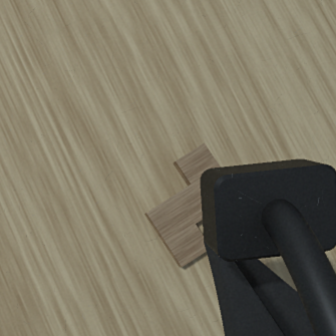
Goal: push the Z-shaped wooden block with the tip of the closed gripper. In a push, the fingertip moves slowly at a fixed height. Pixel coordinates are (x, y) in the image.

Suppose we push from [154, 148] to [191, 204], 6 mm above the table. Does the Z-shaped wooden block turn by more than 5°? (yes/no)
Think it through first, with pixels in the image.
In the image, it goes mostly down.
The center of mass is at [191, 204].
The push's line passes through the center of mass.
Pushing down, through the center of mass, slides it with almost no turn.
Answer: no
